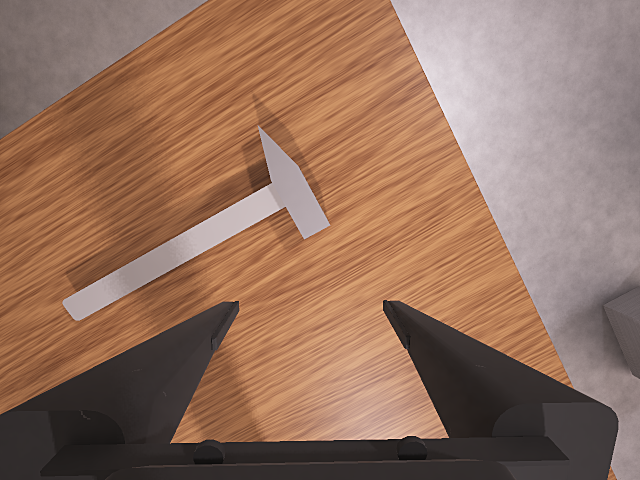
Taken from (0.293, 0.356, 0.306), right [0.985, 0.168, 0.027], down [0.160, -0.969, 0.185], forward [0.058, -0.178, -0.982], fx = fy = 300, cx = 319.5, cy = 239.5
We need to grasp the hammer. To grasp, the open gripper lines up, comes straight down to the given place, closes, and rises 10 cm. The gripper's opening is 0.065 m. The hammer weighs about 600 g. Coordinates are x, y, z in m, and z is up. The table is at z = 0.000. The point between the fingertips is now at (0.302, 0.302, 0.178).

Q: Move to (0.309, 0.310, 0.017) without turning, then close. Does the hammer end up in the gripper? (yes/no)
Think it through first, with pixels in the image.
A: Open fingertips: (286, 232) and (353, 232)
Their height above the table: 0.017 m
Way in: clear.
The fingers overlap it by 0.011 m from their tips.
They only catch its edge, so the first finger pushes it aside.
Answer: no
